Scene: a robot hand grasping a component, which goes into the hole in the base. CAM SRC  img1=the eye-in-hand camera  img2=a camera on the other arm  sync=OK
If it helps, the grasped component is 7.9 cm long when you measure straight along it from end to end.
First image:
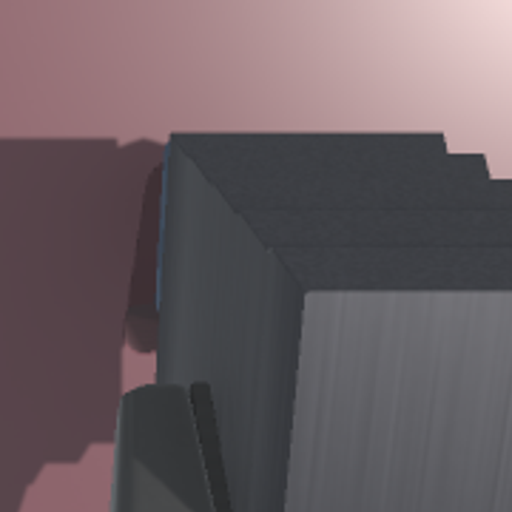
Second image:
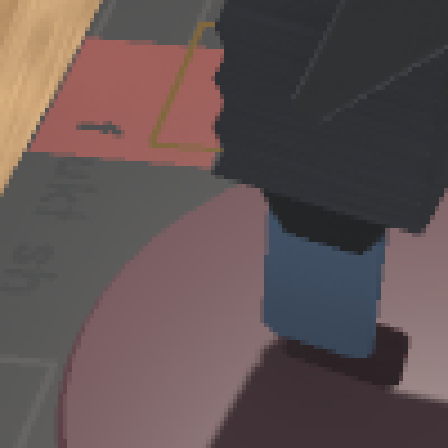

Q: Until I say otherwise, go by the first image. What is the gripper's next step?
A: Tilt the component's rear end 6° up in the image, pivoting on its tip. Twist it 7° clockwise, as seen from its rear end. Move the component 0.1 cm left and 0.5 cm down in the image. Then slide it straight in.
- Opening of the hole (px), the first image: [196, 264]
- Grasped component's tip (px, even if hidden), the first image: [208, 222]
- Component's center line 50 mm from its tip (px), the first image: [326, 375]
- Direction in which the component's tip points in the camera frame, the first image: [0.00, -0.33, 0.94]
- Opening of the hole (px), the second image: [353, 345]
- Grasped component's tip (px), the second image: [326, 327]
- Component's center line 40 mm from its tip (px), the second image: [342, 151]
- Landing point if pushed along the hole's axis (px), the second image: [326, 335]
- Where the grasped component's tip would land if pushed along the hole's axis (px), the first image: [205, 219]
